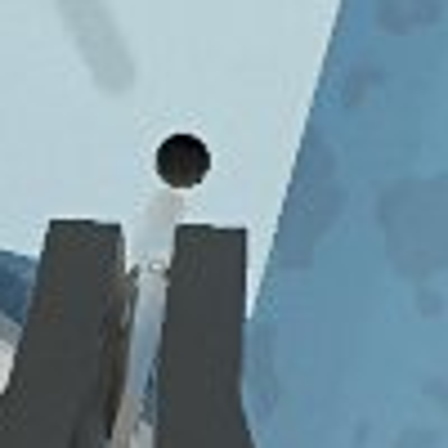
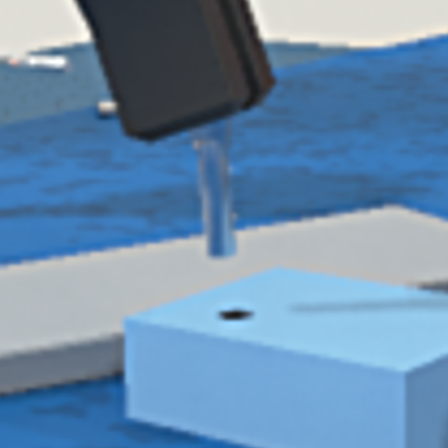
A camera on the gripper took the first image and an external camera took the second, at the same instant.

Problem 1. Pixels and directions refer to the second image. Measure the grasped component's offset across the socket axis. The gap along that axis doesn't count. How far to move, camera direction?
1.9 mm toward the camera.

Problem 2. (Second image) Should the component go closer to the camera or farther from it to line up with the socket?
Closer

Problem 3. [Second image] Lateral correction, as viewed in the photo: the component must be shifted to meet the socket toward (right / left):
Right

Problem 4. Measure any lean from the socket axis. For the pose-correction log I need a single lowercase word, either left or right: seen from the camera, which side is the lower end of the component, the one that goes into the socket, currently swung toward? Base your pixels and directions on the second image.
right

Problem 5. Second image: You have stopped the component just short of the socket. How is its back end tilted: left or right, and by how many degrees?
Left, 3.5°

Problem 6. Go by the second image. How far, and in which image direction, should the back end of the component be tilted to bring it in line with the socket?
3.5° to the right
